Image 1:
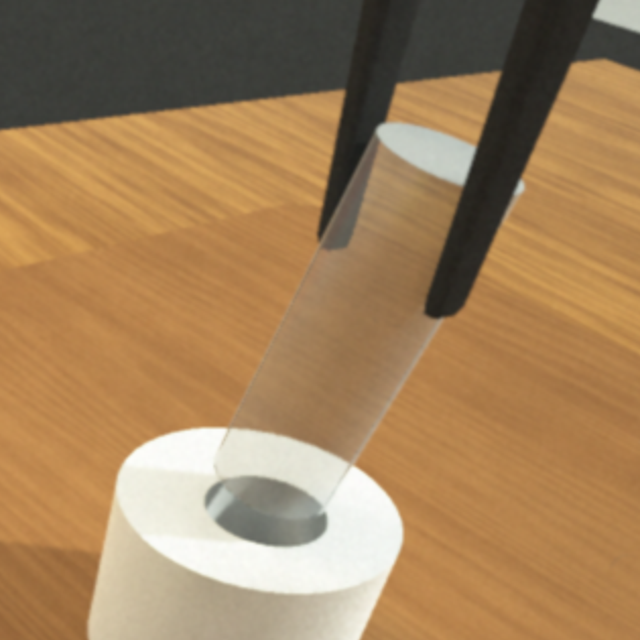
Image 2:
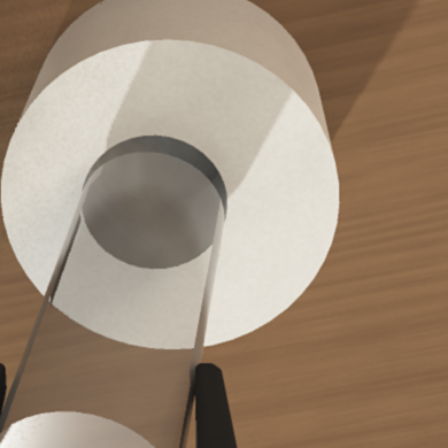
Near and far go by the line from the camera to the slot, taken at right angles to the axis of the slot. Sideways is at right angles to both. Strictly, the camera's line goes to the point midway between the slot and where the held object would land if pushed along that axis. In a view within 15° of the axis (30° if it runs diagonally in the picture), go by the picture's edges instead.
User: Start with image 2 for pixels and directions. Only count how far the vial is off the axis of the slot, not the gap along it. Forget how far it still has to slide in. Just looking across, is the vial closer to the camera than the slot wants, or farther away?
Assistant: closer
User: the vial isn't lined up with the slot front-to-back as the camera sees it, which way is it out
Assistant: forward, toward the camera
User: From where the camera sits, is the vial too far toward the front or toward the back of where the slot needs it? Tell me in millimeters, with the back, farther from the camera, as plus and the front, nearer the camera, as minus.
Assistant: -1.2 mm
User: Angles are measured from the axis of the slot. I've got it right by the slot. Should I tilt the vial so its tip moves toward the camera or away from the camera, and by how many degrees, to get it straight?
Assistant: Tip away from the camera, 9.1°
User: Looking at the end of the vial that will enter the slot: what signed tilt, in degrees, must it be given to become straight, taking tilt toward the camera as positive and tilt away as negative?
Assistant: -9.1°
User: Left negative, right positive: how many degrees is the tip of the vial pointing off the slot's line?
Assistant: 4.6°
